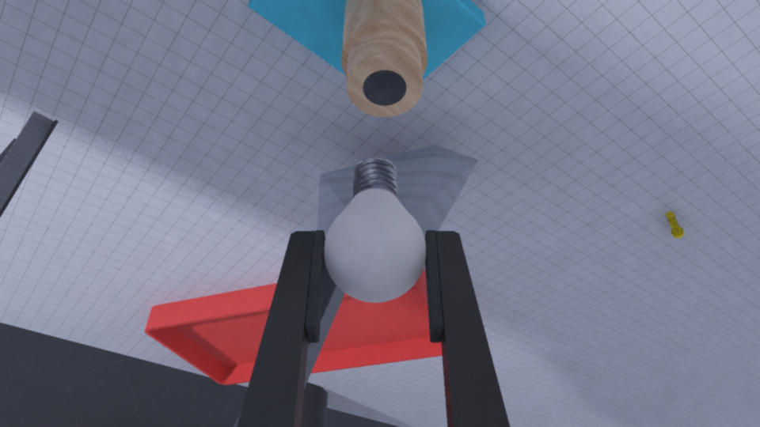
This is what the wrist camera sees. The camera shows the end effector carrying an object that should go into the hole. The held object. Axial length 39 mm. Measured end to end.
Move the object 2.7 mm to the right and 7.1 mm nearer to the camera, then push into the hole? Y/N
Yes. It's already straight, so go ahead.
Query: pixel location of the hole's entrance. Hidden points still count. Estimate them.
[384, 88]
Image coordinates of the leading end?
[375, 171]
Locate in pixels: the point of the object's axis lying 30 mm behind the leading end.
[375, 263]
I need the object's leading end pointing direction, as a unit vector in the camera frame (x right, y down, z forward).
[0.00, -0.77, 0.64]
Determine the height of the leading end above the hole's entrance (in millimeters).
26.5 mm
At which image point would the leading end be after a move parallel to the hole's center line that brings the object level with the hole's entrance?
[375, 107]
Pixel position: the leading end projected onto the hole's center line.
[385, 152]
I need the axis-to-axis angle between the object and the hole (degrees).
0°
